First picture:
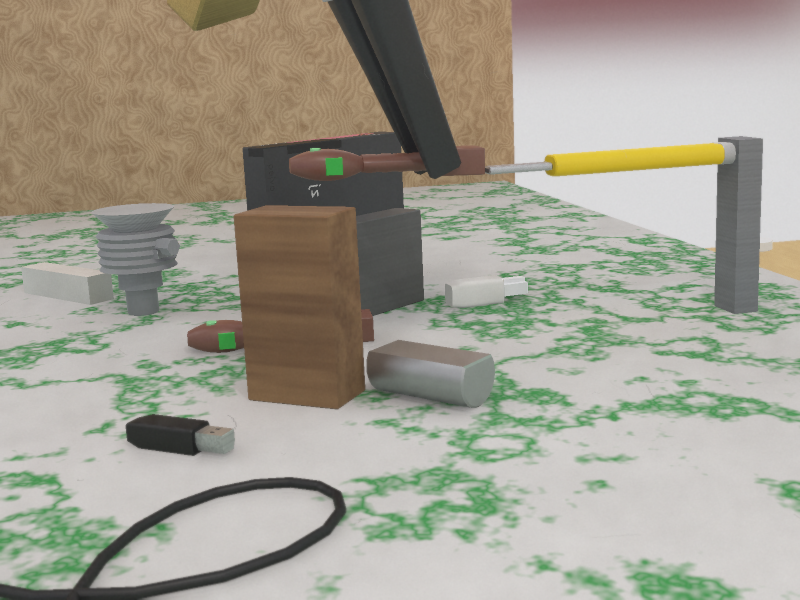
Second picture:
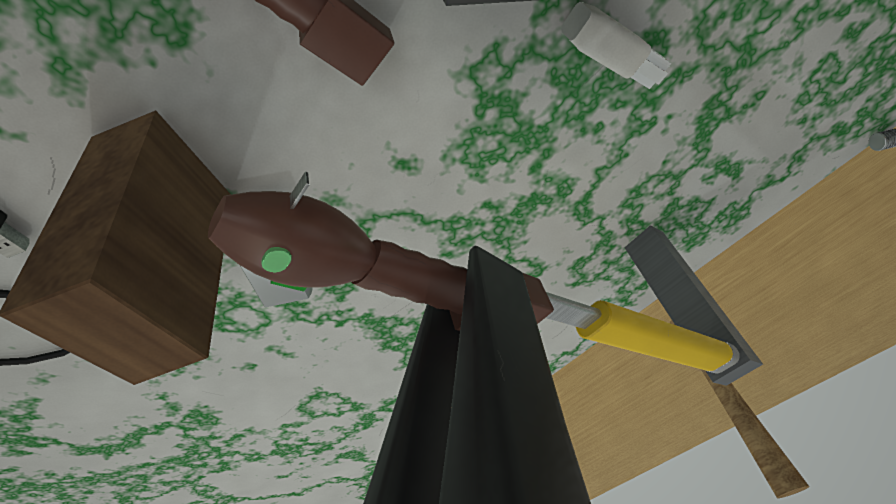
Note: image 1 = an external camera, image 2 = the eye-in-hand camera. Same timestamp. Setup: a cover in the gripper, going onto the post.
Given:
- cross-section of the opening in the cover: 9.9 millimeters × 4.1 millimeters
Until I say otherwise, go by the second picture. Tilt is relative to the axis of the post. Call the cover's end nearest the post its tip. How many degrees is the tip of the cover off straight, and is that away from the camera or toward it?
3°, away from the camera

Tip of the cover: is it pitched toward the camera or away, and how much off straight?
Away, 3°

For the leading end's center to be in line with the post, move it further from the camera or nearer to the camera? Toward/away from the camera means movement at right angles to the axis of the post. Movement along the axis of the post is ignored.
Further

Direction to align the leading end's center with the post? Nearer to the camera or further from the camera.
Further

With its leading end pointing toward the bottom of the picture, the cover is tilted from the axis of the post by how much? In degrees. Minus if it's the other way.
+1

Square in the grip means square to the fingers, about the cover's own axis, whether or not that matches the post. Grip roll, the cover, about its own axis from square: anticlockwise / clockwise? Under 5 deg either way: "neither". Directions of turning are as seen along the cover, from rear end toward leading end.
neither
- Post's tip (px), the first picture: (486, 170)
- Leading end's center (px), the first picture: (479, 159)
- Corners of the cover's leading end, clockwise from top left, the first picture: (474, 145), (485, 147), (485, 174), (474, 171)
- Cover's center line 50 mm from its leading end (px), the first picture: (377, 163)
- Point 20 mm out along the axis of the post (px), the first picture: (446, 173)
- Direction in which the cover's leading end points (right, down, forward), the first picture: [0.98, -0.06, 0.19]
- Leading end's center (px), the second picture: (526, 311)
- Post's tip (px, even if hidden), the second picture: (527, 299)
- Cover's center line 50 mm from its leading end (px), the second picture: (392, 270)
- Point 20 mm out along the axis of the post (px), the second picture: (480, 285)
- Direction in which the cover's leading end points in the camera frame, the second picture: [0.76, 0.28, 0.59]
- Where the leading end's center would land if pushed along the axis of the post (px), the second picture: (533, 313)
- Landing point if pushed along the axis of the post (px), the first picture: (485, 159)

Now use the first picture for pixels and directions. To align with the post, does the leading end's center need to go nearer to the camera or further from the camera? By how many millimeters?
Further, 0.7 mm

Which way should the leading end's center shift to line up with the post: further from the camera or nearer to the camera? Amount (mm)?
Further, 0.7 mm

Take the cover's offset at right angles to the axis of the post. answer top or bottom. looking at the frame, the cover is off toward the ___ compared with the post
top
